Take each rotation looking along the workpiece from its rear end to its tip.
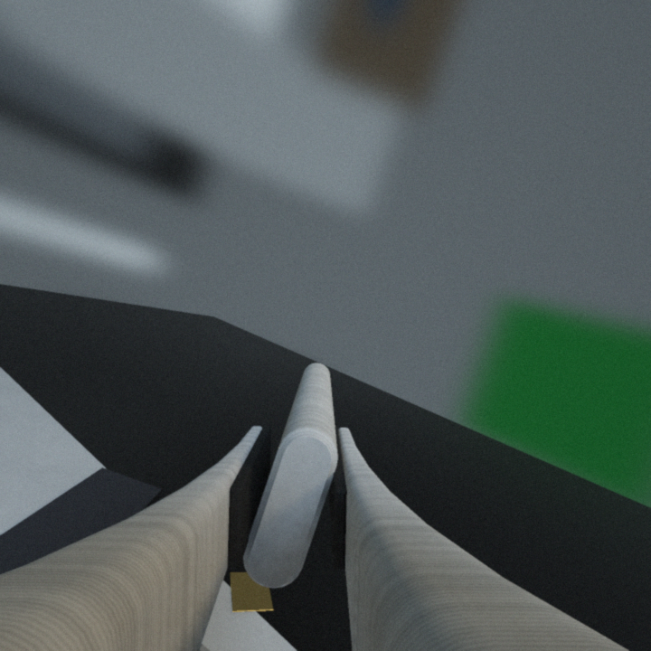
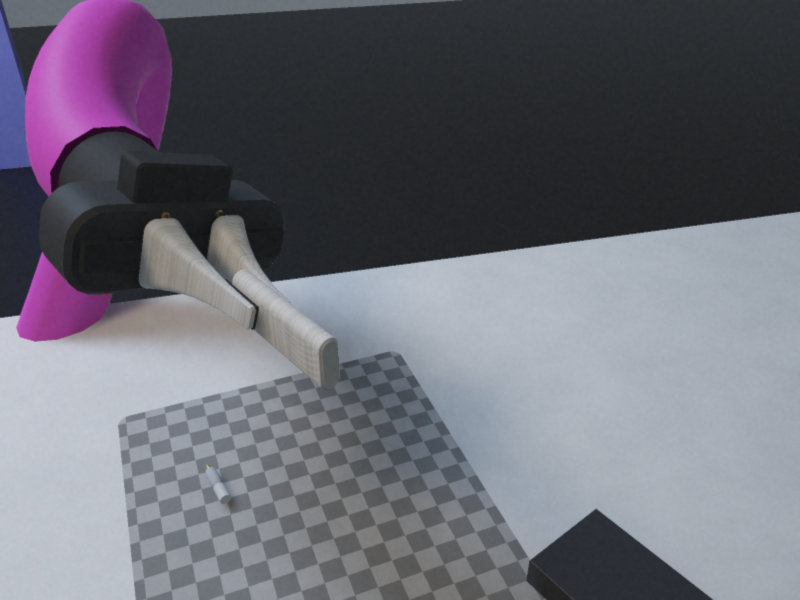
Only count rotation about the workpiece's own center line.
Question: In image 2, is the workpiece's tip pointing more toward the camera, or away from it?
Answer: Toward
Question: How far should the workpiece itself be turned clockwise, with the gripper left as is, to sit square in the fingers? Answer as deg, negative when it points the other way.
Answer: -17
